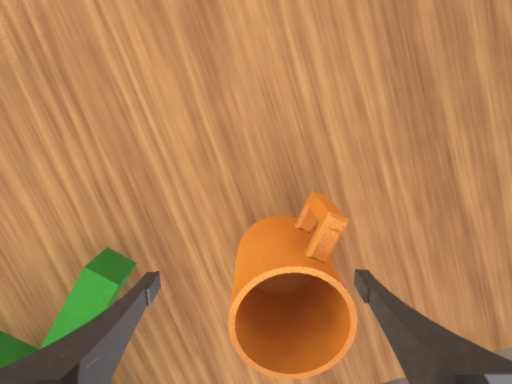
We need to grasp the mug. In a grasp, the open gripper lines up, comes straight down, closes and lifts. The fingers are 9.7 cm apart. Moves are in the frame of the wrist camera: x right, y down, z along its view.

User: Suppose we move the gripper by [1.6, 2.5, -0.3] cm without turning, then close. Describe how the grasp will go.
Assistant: The fingers miss it, and close on air.

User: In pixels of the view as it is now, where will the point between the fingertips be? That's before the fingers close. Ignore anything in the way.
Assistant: [290, 330]

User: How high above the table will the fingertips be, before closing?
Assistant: 9.6 cm

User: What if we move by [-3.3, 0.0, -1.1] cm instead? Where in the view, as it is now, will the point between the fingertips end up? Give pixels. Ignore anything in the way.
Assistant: [185, 284]

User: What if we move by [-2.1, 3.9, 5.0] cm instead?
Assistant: [224, 315]

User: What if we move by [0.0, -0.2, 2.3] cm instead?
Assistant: [257, 263]

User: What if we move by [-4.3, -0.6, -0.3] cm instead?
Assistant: [170, 266]
